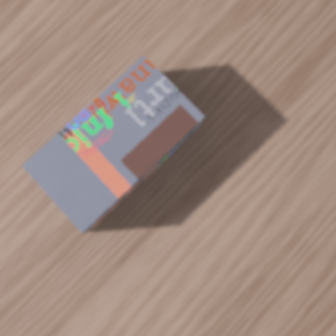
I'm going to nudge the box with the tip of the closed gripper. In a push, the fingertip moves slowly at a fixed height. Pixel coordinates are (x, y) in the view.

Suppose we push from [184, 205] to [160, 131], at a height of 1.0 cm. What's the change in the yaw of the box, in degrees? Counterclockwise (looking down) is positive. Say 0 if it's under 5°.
30
